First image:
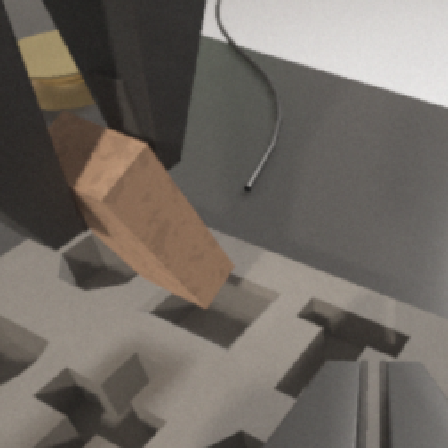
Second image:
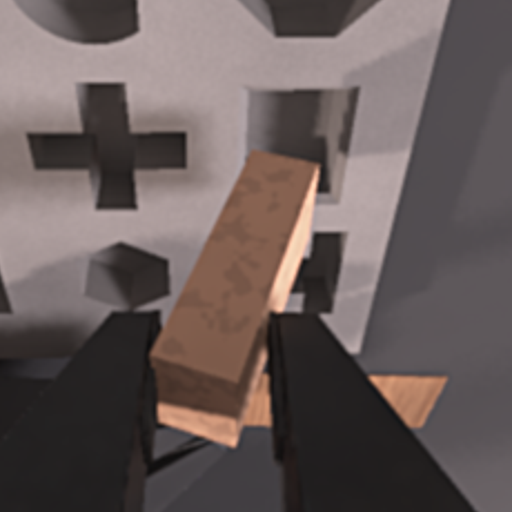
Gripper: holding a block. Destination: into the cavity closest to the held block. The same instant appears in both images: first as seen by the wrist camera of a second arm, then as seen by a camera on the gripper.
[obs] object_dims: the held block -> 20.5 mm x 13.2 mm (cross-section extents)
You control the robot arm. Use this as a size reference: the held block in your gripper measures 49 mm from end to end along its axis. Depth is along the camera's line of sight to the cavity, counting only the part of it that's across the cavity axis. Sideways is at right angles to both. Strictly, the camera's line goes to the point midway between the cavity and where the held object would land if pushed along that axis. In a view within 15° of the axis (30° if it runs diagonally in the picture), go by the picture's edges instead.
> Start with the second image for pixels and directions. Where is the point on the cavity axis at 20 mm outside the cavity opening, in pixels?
(304,210)
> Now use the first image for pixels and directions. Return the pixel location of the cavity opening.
(210,302)
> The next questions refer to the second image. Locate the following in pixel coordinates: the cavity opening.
(293,150)
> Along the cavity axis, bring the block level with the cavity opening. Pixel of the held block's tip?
(274,151)
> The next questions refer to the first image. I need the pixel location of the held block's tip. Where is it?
(189,272)
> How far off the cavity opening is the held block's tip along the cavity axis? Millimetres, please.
14.9 mm
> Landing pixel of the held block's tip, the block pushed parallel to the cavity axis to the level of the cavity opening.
(201,311)
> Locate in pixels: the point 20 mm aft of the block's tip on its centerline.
(153,233)
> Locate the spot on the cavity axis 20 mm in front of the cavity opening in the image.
(194,248)
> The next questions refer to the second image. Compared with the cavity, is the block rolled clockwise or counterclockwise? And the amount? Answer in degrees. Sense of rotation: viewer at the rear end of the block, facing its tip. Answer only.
0 degrees
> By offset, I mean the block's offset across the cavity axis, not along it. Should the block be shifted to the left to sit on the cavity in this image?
No
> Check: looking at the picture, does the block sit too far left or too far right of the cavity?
Too far left
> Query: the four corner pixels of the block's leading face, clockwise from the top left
(251,148), (319,164), (308,237), (248,222)
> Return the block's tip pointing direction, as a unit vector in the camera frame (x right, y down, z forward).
[0.33, -0.68, 0.65]
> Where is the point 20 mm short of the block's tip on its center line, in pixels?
(251,267)
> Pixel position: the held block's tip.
(281,195)
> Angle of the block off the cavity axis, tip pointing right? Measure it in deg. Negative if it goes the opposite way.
+21
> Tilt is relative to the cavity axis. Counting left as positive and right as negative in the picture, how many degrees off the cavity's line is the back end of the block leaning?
21°
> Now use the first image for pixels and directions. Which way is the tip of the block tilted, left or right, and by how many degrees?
Right, 14 degrees
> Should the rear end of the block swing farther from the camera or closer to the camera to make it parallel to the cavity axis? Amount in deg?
17 degrees farther
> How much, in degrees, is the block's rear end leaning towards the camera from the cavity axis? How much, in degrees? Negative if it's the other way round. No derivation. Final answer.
+17
